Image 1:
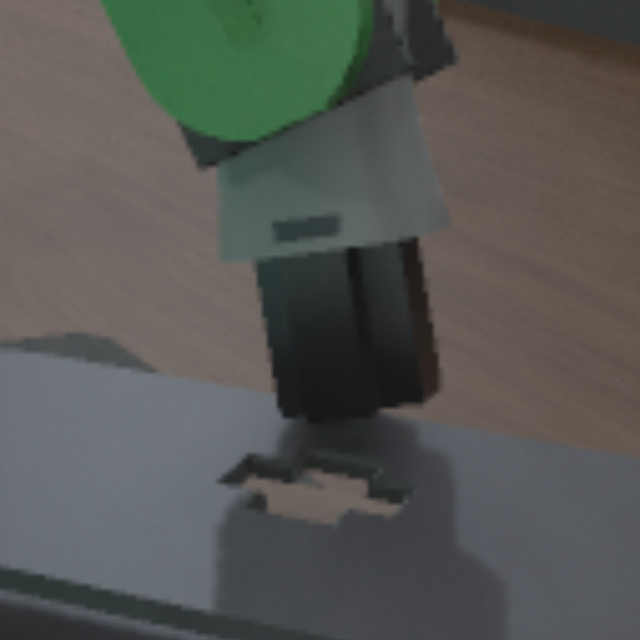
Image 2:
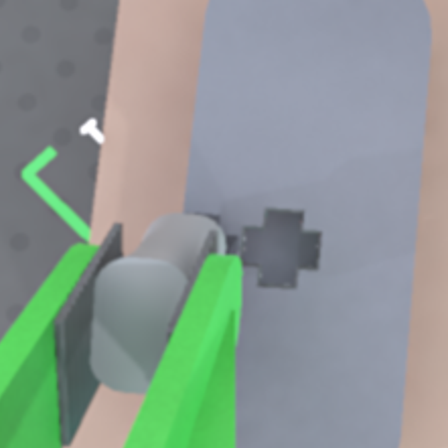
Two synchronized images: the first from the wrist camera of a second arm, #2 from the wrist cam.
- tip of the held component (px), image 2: (201, 247)
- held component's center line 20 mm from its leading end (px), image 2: (175, 281)
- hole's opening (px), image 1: (318, 483)
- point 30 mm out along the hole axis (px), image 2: (278, 252)
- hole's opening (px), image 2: (280, 248)
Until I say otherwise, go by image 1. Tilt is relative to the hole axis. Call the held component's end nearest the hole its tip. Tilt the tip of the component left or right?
Left
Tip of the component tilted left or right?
Right
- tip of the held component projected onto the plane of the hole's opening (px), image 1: (360, 426)
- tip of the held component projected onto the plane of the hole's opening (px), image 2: (202, 247)
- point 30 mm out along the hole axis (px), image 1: (340, 128)
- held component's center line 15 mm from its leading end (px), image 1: (334, 239)
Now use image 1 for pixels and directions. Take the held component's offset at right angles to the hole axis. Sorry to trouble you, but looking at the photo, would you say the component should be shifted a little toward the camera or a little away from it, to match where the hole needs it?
toward
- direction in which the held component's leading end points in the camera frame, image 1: [0.17, 0.99, 0.04]
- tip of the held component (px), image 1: (361, 404)
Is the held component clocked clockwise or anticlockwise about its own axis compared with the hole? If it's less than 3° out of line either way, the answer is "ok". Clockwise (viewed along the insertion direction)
ok
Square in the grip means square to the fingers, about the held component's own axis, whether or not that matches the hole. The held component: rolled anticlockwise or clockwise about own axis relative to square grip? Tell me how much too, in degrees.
0°
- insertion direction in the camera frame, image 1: [-0.04, 0.97, 0.23]
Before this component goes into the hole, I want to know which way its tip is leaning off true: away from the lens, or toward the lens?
Toward the lens
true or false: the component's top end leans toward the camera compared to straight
false
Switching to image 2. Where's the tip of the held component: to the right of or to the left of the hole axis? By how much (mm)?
left, 14.5 mm
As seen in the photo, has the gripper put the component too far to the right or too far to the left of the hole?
It has put it too far to the left.
